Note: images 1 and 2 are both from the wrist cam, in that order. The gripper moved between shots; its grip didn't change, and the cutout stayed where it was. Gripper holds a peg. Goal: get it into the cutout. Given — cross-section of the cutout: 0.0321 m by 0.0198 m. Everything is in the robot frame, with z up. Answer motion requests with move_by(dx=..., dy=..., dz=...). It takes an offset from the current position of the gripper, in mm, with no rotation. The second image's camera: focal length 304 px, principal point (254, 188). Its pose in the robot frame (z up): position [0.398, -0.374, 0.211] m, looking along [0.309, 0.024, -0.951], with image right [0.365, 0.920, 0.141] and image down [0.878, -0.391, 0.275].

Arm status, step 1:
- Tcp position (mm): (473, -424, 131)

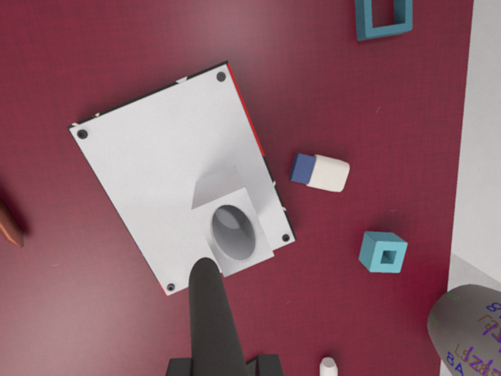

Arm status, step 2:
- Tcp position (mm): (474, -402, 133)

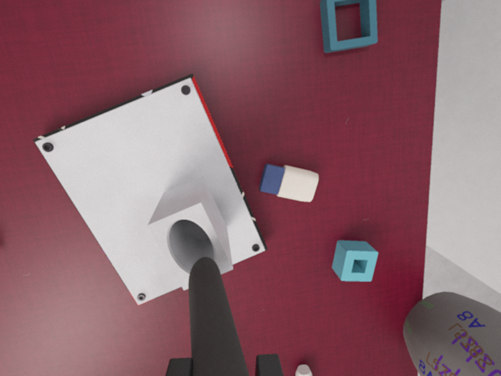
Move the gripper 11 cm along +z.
move_by(dx=0, dy=0, dz=110)
